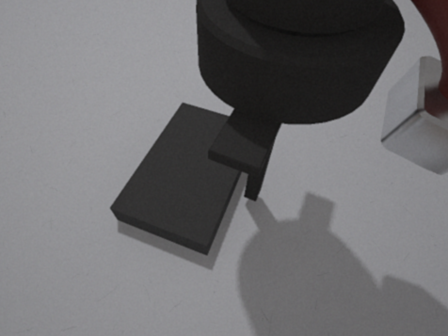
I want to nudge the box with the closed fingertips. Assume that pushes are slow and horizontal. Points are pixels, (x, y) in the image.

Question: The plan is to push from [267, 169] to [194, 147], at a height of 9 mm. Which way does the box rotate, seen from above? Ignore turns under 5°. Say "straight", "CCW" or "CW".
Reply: CCW
